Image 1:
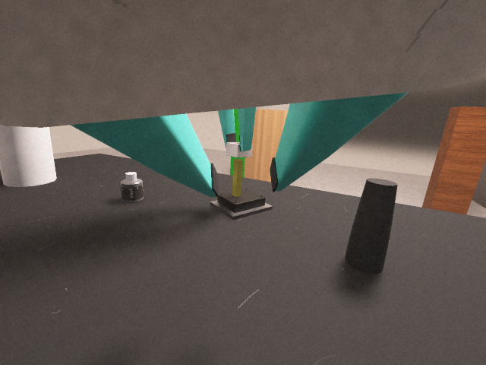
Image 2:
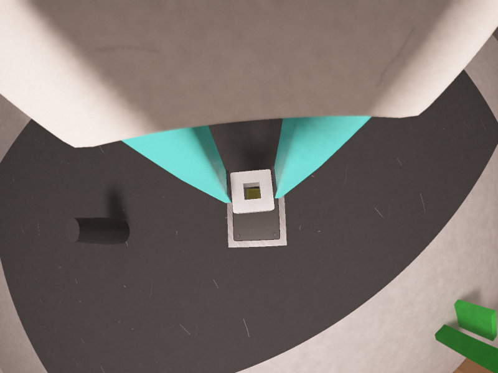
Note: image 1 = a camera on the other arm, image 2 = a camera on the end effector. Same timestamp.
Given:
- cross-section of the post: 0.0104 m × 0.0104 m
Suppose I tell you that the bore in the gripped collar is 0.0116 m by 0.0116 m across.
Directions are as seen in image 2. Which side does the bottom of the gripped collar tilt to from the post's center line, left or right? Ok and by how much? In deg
Left, 2.1°
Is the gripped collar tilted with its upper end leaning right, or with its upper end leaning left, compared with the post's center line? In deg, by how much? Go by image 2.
Right, 2.1°
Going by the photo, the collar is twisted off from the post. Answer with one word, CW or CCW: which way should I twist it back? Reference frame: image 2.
CW
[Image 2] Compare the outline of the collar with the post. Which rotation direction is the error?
Counterclockwise
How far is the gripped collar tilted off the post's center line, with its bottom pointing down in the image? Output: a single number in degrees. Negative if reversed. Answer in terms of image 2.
-1.4
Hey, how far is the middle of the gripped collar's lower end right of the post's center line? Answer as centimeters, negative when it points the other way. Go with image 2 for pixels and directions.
-0.04
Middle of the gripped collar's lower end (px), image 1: (238, 156)
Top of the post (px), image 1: (238, 159)
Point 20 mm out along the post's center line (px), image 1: (239, 146)
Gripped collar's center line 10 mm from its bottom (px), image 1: (239, 149)
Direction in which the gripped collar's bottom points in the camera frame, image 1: [-0.05, 0.97, 0.22]
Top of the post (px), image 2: (253, 194)
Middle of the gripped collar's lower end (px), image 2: (252, 194)
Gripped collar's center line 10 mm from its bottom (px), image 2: (252, 192)
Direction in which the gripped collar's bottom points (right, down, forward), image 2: [0.03, 0.15, 0.99]
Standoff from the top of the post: 0.50 cm
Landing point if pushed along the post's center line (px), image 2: (252, 195)
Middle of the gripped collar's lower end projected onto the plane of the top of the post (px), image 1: (238, 159)
